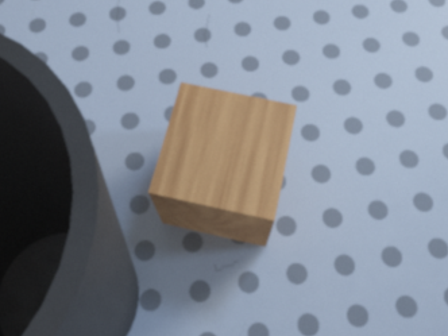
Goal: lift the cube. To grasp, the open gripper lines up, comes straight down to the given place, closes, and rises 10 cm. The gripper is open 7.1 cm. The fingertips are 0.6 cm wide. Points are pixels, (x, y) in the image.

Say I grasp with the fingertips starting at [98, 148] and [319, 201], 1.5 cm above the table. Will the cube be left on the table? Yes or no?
No
